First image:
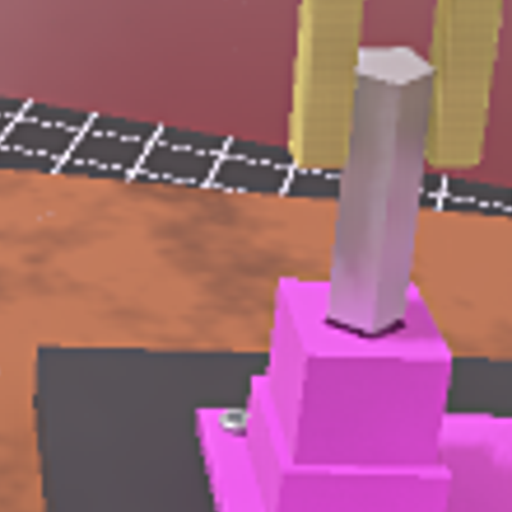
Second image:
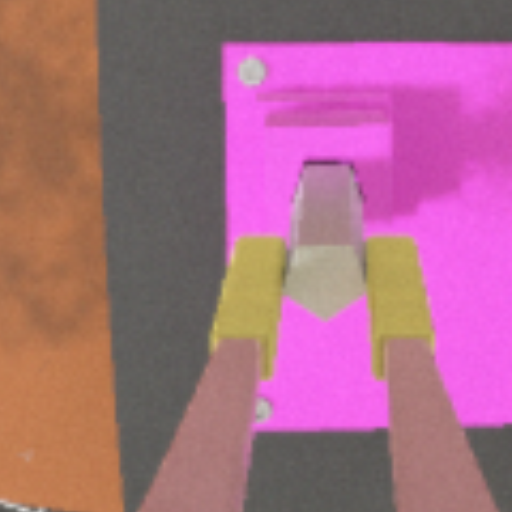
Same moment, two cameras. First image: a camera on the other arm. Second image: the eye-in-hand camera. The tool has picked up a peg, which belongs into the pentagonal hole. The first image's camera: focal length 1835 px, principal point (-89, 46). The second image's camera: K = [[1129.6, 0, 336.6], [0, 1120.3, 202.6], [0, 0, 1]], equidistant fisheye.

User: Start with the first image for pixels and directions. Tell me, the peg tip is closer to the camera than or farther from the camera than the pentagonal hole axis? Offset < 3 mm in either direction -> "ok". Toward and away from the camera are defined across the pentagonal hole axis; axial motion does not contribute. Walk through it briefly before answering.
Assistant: The first image: tip at (363, 309), pentagonal hole at (362, 318)
The second image: tip at (327, 193), pentagonal hole at (328, 189)
Let g be the gap along the axis, d the offset away from the first image's camera, and s the offset to the right in the first image
s ≈ -0.1 mm
In the first image it looks 1.4 mm out along the axis: 0.87 g + 0.49 d = 1.4
In the second image it looks 0.6 mm out along the axis: 0.21 g - 0.87 d + 0.45 s = 0.6
Solving: g = 1.8 mm, d = -0.3 mm
So: ok
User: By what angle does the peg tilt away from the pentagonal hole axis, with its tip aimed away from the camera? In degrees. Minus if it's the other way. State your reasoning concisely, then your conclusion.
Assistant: Tip at (363, 309)
30 mm back along its center line: (382, 138)
If it were straight, that would be at (388, 131)
The difference has a component of 7.1 px closer to the camera
At about 2.74 px/mm, that's 7.1 / 2.74 = 2.6 mm
Its tail end leans asin(2.6 / 30) = 5° that way, so its tip points farther from the camera
So: 5
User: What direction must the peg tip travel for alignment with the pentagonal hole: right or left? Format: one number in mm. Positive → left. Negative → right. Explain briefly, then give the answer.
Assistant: Tip at (363, 309), pentagonal hole at (362, 318)
Gap along the axis ≈ 1.8 mm
Pushed straight in, it lands at (361, 319)
Its miss has a component of 0.9 px left
Scale that way ≈ 6.68 px/mm
Offset = 0.9 / 6.68 = 0.1 mm
So: -0.1
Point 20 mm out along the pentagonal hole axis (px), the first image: (379, 202)
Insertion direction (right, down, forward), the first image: [-0.03, 0.92, 0.38]
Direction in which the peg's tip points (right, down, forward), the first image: [0.02, 0.89, 0.45]
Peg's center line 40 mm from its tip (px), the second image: (325, 274)
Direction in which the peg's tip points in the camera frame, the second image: [0.00, -0.29, 0.96]
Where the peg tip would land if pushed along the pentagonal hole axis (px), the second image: (327, 191)
